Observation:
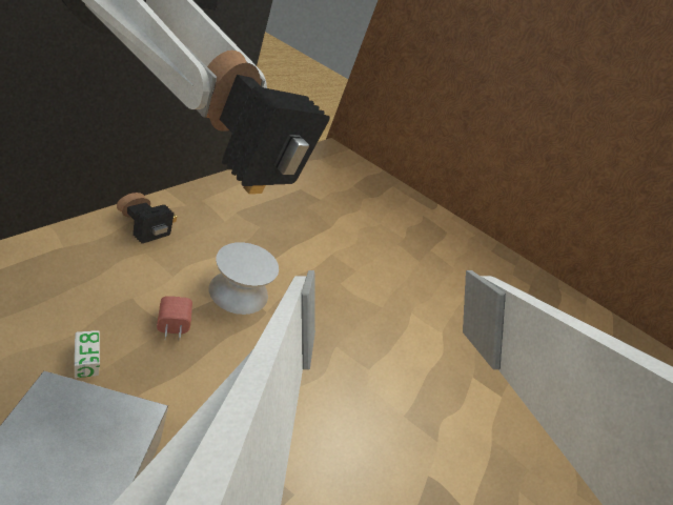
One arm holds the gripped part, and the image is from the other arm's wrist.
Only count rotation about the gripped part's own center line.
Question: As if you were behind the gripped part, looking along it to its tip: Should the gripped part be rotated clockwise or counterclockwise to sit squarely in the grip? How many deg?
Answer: 7 deg clockwise
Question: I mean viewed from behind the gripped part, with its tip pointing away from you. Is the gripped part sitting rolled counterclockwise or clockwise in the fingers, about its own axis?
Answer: Counterclockwise
